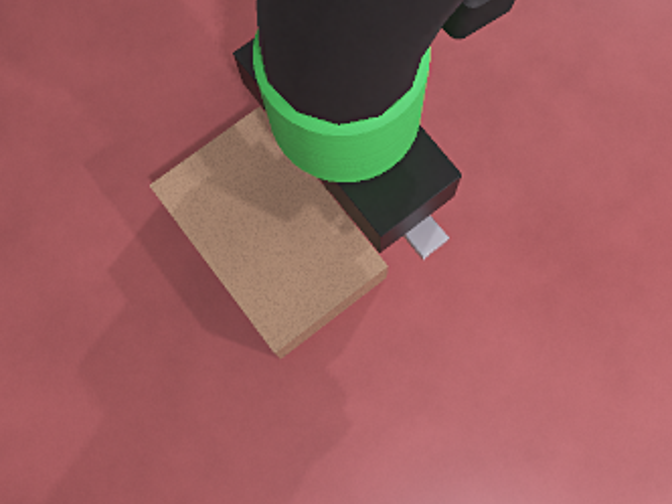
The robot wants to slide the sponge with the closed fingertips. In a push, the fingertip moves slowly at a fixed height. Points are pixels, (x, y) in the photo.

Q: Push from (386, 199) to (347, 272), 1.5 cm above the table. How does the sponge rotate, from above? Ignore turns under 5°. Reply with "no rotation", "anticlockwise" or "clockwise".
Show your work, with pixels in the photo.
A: In the photo, it goes mostly down.
The center of mass is at (270, 232).
The push's line passes right of the center of mass.
Pushing down, right of the center of mass, turns it clockwise.
Answer: clockwise
